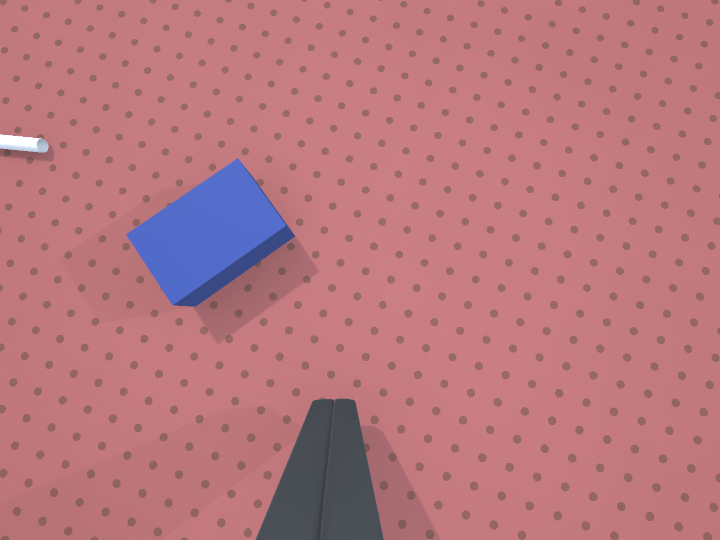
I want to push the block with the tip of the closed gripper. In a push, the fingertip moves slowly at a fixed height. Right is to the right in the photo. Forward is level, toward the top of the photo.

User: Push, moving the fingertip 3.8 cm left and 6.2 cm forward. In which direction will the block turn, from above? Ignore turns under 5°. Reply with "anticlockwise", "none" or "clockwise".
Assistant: anticlockwise
